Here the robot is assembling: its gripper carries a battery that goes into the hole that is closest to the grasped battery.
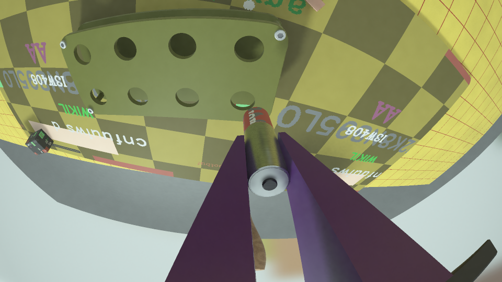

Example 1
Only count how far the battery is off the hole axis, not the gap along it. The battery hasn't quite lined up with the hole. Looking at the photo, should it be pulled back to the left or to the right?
It should be pulled back to the left.
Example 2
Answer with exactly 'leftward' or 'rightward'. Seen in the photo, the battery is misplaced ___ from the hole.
rightward
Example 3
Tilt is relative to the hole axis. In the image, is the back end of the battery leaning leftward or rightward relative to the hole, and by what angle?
Rightward, 3°
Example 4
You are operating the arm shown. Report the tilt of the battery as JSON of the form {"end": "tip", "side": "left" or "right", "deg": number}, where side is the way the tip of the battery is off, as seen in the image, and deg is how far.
{"end": "tip", "side": "left", "deg": 3}
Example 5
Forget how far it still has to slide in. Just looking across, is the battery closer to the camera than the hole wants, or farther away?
closer
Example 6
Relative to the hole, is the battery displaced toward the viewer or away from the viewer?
Toward the viewer
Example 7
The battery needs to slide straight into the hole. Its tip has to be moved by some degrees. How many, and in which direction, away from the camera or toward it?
19 degrees, toward the camera.
